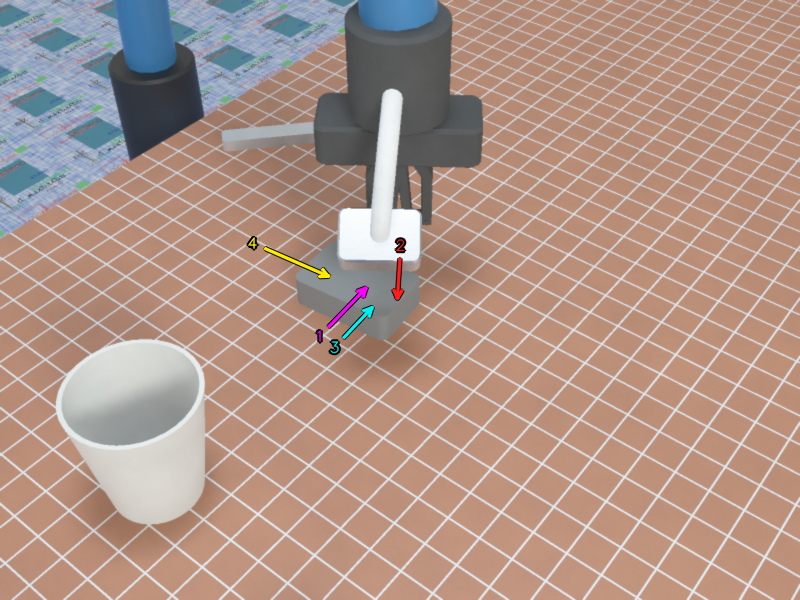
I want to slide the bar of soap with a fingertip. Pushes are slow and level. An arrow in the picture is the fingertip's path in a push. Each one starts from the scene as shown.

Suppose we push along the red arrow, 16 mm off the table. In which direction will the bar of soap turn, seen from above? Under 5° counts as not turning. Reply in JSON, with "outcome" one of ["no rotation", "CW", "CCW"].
{"outcome": "CW"}

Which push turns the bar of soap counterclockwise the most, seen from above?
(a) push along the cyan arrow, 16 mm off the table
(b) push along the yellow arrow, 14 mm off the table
(a)
